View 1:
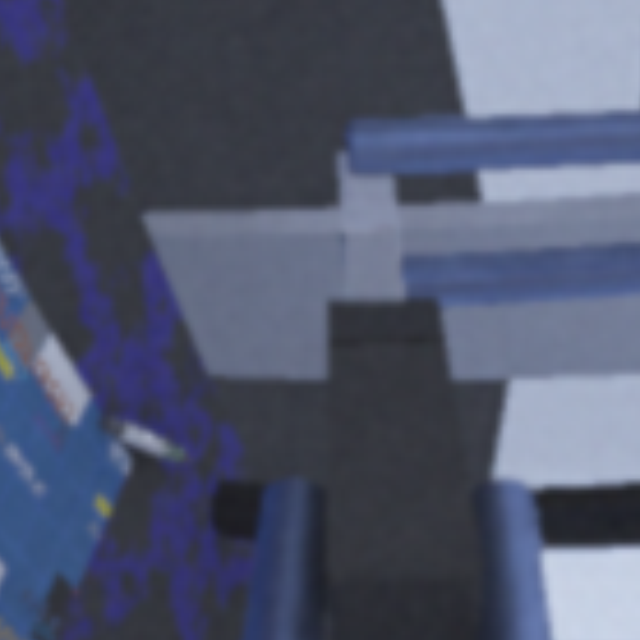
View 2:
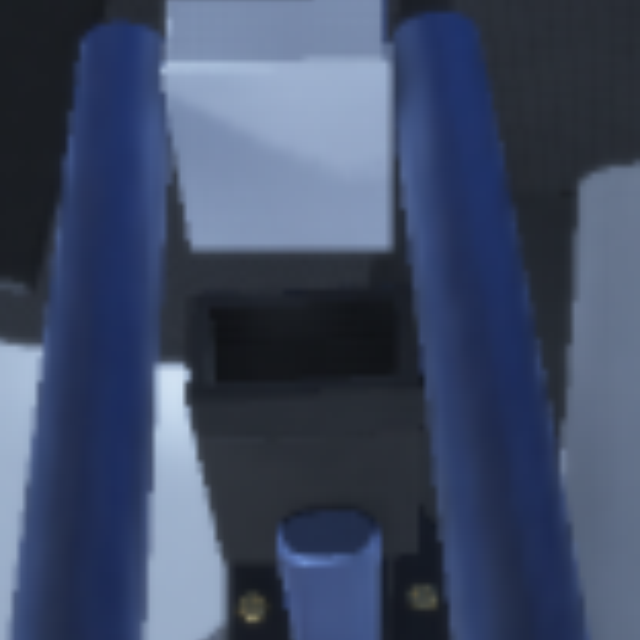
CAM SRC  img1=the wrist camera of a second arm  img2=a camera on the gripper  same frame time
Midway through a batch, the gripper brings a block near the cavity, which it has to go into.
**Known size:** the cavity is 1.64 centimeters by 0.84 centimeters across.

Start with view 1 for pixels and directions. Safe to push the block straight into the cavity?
No. Roll the block 3.0 degrees anticlockwise, as seen from its back end. Shift the block 1 mm to the right. Then push it straight in.
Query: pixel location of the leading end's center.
x=373, y=279
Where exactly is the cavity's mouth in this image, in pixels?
x=384, y=368
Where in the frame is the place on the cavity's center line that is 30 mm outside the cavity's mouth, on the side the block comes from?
x=374, y=233
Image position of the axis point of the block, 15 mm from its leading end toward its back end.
x=369, y=221
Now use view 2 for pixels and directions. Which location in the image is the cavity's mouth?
x=302, y=340
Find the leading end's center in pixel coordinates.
x=292, y=217
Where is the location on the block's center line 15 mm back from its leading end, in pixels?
x=282, y=96
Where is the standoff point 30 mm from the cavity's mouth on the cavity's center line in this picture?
x=284, y=132
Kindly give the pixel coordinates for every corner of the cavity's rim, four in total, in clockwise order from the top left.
x=208, y=307, x=394, y=297, x=401, y=373, x=207, y=383
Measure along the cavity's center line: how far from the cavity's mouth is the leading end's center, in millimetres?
19 mm
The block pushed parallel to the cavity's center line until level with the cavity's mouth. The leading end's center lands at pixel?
x=302, y=336
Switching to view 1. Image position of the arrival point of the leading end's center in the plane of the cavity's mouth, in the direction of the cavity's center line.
x=379, y=368
